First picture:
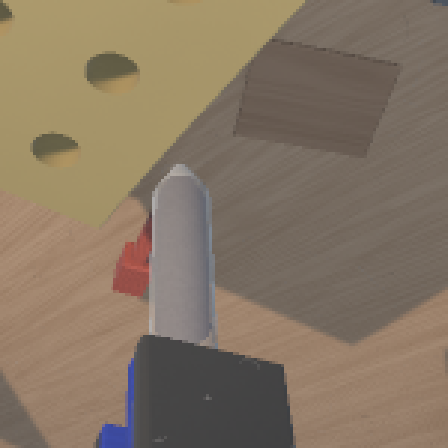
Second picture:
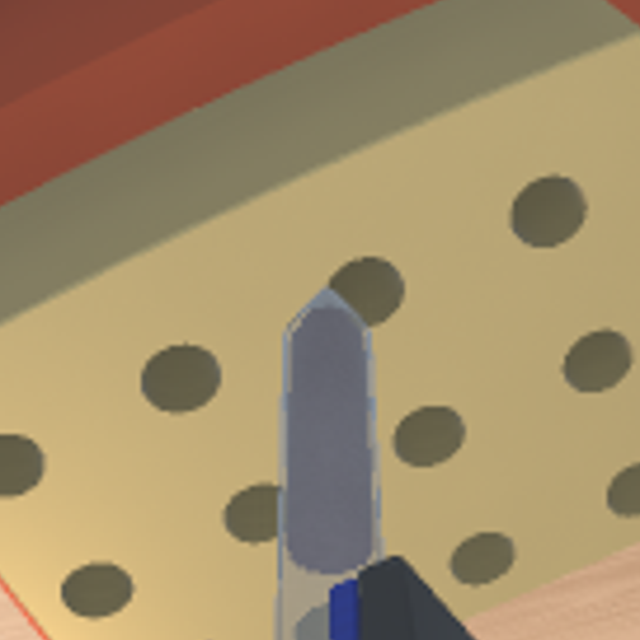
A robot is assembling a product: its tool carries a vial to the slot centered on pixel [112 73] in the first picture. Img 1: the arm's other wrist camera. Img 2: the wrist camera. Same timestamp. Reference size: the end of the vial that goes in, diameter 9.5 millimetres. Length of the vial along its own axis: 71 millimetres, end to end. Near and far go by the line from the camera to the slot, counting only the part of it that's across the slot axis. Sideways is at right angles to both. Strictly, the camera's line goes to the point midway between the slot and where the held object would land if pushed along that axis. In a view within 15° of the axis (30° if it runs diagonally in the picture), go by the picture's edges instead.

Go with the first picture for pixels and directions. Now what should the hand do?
Tilt the vial's back end 4 deg left and 13 deg farther from the camera, pivoting on its tip. Move the vial 15 mm left and 1 mm closer to the camera. Then guide it straight in.
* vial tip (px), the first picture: (180,169)
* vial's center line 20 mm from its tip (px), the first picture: (182,241)
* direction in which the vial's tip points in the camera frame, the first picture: [0.00, -0.79, 0.62]
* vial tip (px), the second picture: (326,296)
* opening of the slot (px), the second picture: (364,293)
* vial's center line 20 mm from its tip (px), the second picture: (328,410)
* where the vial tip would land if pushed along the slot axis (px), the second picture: (289,219)
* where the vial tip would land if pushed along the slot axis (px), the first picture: (191,91)
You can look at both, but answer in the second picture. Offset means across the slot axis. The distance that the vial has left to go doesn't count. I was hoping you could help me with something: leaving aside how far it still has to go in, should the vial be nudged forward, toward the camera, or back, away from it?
back
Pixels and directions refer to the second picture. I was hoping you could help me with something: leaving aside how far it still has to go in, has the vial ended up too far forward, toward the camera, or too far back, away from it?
forward
